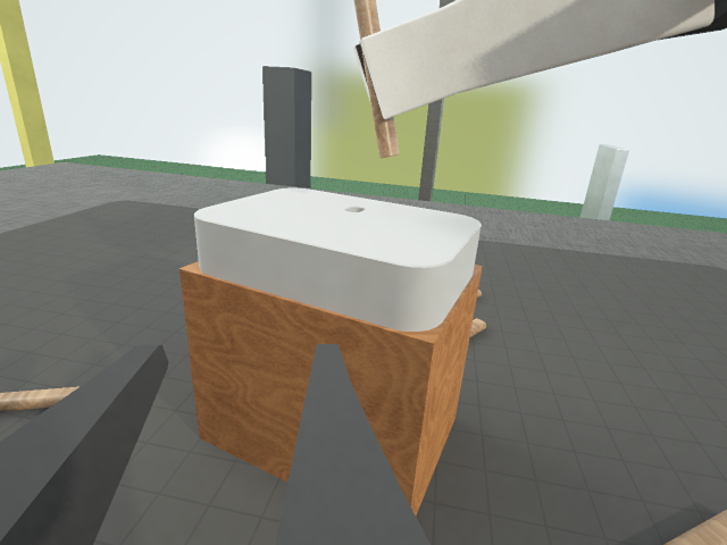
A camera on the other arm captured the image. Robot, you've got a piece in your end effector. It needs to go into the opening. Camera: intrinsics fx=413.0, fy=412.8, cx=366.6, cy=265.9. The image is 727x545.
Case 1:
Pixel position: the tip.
(389, 156)

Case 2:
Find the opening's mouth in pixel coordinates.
(355, 208)

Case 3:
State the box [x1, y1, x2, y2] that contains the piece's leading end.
[379, 155, 399, 158]

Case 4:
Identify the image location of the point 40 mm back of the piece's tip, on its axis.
(366, 10)

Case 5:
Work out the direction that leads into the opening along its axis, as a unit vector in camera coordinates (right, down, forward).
[-0.06, 0.93, 0.37]

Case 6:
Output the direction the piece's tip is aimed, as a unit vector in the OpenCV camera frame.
[0.17, 0.95, 0.25]

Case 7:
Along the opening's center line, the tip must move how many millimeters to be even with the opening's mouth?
17.9 mm

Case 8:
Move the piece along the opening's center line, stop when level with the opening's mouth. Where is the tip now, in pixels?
(385, 214)

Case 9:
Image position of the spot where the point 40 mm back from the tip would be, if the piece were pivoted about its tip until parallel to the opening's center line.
(402, 2)

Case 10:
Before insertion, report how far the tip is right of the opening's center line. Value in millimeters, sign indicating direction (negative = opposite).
9.6

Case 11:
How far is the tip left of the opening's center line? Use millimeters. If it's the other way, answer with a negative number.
-9.6

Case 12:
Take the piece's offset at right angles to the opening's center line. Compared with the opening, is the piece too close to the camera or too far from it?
Too close

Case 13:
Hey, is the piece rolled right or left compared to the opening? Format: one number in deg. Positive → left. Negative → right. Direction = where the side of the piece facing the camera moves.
-2

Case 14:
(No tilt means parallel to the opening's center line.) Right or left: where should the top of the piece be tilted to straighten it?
right

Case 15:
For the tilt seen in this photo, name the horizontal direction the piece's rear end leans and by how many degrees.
Left, 14°

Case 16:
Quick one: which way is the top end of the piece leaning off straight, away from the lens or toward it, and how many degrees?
Away from the lens, 7°

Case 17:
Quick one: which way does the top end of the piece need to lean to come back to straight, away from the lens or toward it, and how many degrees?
Toward the lens, 7°

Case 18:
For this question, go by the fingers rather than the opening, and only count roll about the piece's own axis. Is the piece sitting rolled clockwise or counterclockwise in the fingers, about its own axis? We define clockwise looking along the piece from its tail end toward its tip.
clockwise

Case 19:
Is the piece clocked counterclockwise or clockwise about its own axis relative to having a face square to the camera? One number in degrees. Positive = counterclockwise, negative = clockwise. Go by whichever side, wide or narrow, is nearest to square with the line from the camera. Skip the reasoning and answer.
-21

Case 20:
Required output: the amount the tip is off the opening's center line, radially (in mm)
10.7 mm
